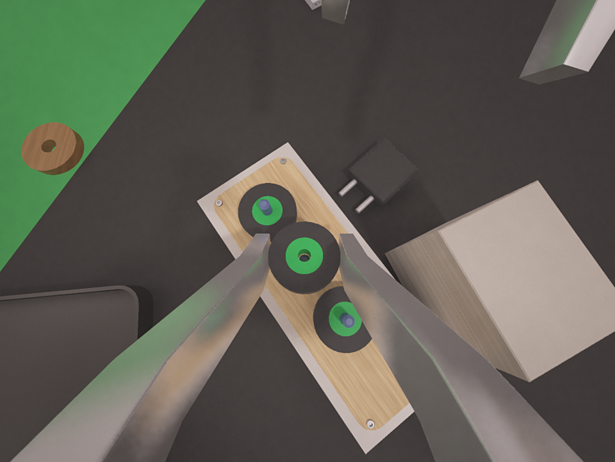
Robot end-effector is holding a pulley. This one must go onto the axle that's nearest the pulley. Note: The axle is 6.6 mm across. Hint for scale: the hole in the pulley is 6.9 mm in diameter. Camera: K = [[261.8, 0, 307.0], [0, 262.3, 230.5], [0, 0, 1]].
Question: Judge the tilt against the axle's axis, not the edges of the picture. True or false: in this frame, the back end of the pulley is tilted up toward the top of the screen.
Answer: True
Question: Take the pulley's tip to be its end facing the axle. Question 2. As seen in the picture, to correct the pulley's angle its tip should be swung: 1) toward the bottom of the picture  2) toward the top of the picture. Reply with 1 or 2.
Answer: 2
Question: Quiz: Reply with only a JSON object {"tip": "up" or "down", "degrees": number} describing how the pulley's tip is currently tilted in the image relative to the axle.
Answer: {"tip": "down", "degrees": 7}
